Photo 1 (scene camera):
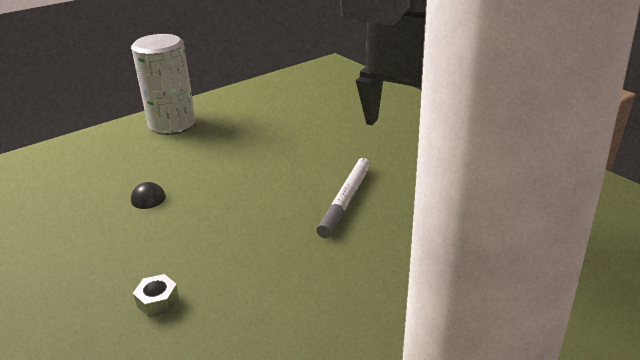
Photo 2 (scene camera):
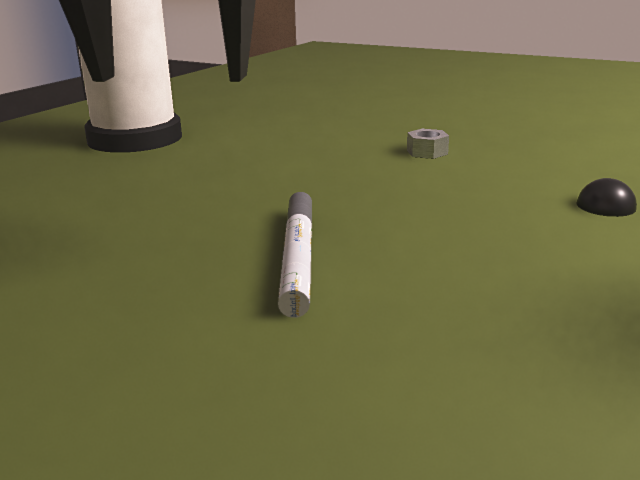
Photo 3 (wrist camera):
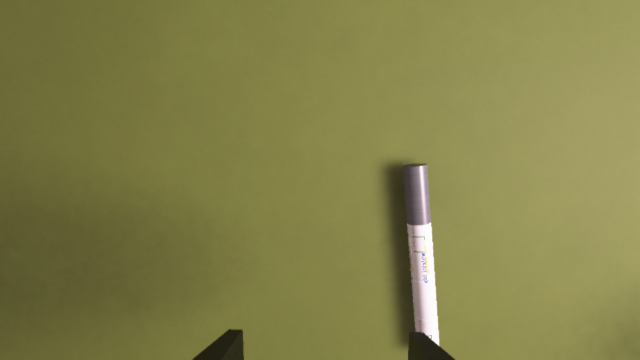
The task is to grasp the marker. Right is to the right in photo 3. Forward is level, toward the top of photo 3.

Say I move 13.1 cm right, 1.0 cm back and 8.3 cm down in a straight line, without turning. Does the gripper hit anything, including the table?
No
